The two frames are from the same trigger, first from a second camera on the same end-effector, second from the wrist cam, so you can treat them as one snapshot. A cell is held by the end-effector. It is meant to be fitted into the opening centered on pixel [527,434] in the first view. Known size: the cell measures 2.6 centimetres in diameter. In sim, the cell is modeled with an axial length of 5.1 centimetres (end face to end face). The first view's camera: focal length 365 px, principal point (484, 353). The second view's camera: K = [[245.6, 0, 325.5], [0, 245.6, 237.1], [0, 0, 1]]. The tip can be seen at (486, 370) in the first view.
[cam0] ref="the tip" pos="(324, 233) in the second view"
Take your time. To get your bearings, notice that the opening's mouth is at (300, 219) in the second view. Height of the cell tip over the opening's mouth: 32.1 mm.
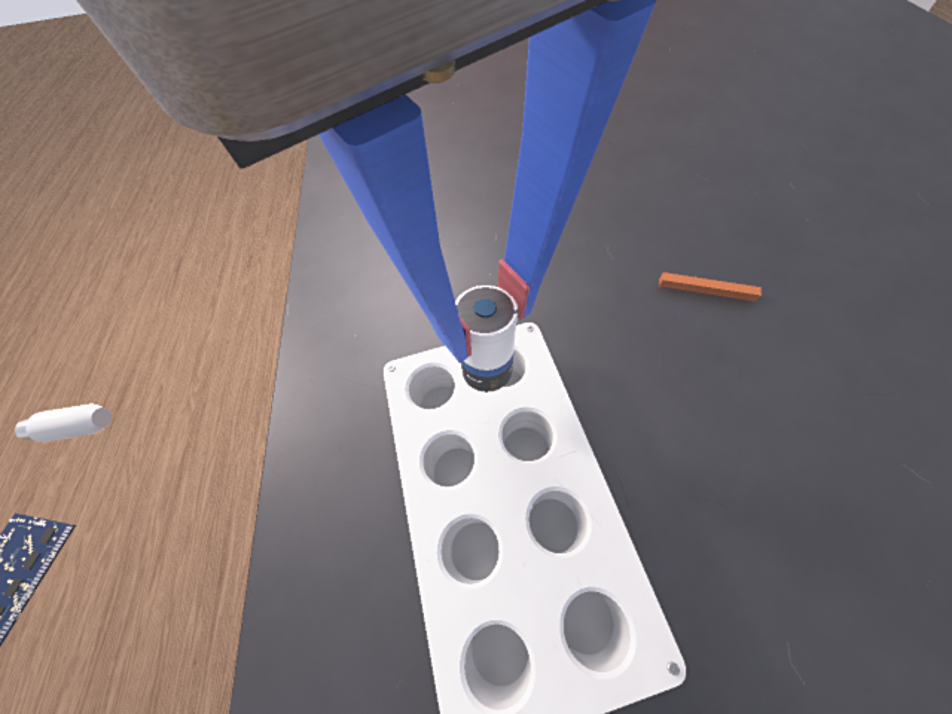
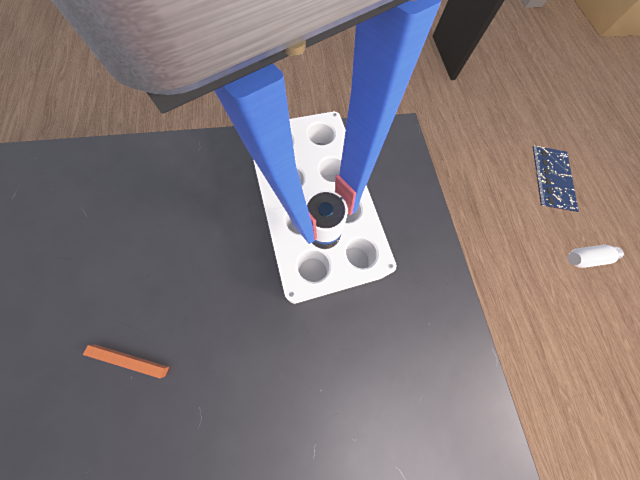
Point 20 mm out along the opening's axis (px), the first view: (528, 423)
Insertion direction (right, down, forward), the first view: [0.07, 0.48, 0.87]
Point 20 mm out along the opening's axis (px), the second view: (300, 210)
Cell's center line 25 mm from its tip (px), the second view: (325, 223)
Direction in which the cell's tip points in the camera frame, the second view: [-0.02, 0.27, 0.96]
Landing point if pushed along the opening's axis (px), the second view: (322, 245)
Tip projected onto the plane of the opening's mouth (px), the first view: (490, 393)
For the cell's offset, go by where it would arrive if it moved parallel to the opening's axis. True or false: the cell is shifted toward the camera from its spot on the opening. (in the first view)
False
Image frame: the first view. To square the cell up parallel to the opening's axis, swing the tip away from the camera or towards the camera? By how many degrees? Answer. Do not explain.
2.9 degrees away
